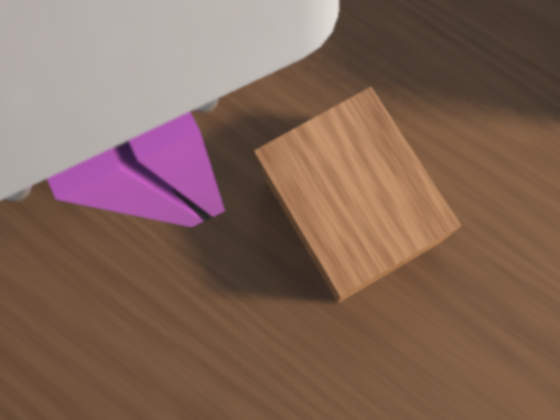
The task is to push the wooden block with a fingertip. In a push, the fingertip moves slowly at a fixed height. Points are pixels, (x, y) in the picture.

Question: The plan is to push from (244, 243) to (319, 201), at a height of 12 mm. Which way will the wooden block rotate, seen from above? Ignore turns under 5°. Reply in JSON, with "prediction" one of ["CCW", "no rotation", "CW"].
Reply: {"prediction": "CW"}
